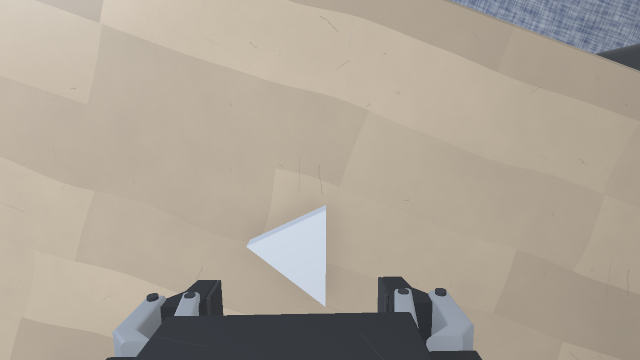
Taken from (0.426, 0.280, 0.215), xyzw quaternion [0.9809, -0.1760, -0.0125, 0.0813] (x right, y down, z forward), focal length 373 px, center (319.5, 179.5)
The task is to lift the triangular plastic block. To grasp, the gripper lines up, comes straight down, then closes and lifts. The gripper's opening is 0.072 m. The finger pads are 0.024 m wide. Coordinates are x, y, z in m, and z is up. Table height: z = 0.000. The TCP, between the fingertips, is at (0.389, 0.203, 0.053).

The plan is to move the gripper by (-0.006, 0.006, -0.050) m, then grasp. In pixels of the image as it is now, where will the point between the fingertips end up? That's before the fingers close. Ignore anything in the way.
(291, 256)

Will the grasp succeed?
Yes
